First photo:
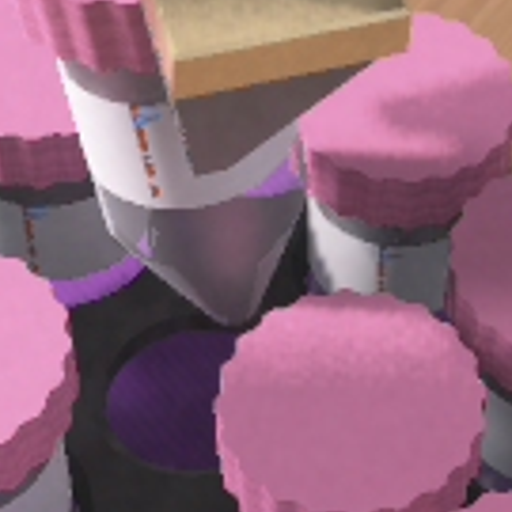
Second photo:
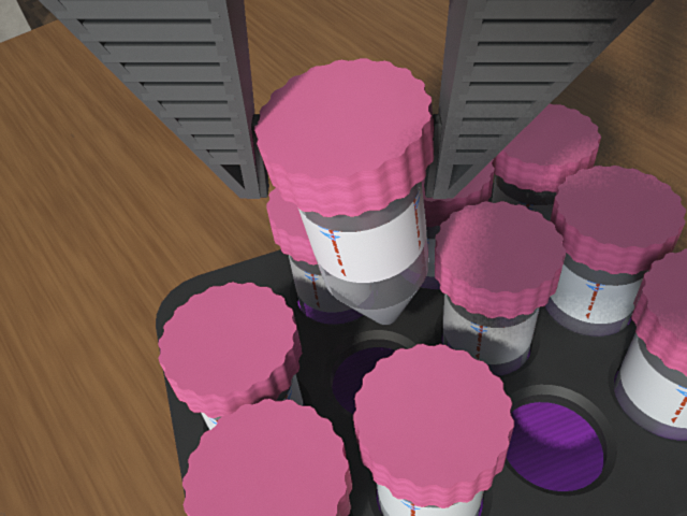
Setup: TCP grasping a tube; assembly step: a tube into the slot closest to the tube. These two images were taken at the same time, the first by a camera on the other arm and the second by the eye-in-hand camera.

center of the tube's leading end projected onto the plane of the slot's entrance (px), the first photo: (238, 393)
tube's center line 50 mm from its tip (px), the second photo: (359, 193)
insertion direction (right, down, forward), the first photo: [-0.10, 0.67, 0.73]
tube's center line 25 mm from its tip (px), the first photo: (205, 186)
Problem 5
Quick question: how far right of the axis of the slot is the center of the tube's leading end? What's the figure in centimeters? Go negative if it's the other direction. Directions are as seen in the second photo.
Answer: 0.40
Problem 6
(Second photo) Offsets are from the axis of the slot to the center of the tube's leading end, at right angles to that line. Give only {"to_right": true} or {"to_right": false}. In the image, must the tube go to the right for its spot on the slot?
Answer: {"to_right": false}
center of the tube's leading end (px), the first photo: (234, 306)
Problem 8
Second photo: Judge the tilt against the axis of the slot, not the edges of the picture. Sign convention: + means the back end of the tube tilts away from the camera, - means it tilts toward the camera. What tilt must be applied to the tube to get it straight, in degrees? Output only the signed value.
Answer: +6
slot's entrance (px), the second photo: (376, 373)
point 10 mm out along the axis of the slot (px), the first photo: (194, 343)
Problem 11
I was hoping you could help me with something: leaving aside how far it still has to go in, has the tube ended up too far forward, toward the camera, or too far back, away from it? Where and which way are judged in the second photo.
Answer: back
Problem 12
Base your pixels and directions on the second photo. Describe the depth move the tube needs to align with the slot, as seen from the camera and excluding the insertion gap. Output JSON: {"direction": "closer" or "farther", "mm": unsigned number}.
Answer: {"direction": "closer", "mm": 5.1}
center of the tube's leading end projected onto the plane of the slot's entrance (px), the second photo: (388, 358)
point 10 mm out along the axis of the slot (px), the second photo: (374, 354)
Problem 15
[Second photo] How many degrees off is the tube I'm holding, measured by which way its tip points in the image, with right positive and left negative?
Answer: 5°
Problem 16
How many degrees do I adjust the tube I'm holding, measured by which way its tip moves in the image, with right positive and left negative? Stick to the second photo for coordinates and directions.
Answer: -5°
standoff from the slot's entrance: 2.21 cm
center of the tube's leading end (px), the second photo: (386, 314)
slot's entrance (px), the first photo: (197, 381)
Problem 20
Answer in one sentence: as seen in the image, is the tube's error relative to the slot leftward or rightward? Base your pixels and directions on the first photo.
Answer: Its error is rightward.
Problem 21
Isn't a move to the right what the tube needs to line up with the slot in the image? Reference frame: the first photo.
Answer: No
